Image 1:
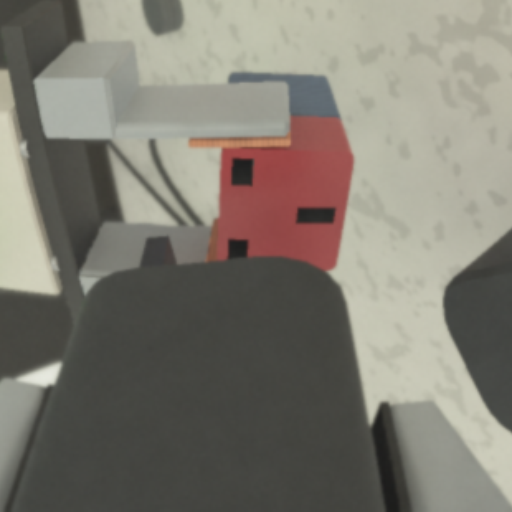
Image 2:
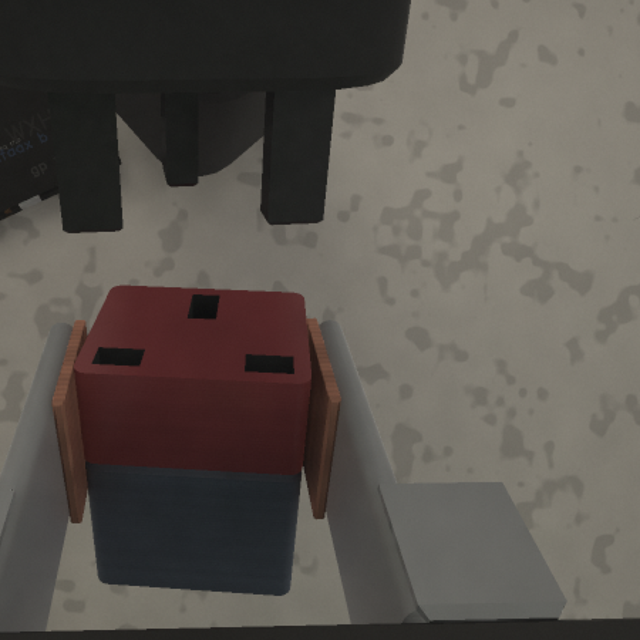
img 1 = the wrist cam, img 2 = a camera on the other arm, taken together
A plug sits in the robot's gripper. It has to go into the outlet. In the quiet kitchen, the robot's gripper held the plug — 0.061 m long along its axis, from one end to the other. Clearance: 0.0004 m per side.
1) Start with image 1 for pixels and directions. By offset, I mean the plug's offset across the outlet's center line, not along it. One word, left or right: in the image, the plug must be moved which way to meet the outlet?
right
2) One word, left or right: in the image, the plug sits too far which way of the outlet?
left
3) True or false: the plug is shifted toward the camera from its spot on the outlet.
True
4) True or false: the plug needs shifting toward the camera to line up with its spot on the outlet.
False
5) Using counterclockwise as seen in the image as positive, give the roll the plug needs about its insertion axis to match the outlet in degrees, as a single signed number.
-12
